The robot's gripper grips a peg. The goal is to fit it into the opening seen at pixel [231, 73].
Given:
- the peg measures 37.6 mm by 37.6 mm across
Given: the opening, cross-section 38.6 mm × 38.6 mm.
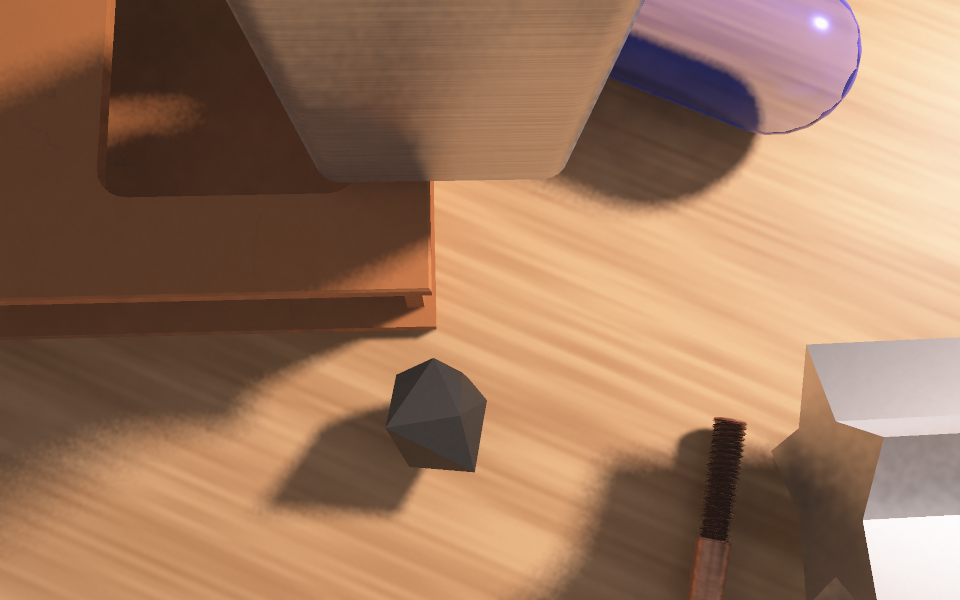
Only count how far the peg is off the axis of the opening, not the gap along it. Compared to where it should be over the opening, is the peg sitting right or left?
right
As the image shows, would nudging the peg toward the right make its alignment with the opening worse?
Yes
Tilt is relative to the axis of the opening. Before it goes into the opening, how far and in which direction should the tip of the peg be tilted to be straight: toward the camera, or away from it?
5° toward the camera
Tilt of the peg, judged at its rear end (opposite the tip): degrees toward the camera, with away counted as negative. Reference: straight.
5°
